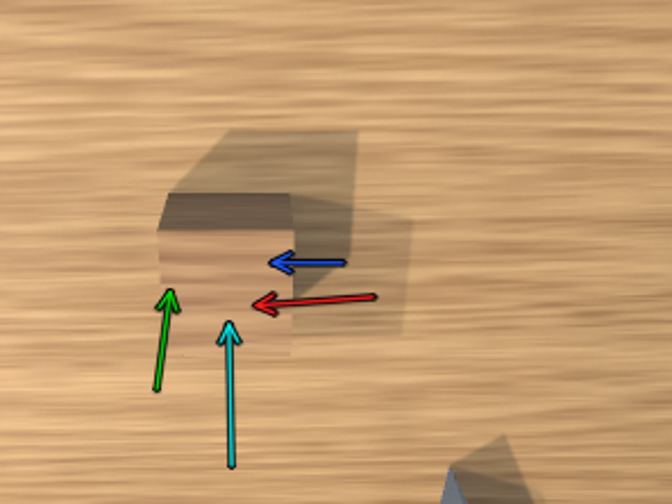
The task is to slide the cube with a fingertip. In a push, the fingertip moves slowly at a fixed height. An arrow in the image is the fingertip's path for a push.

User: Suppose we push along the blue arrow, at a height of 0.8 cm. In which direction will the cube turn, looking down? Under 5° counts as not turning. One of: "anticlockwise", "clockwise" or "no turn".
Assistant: no turn
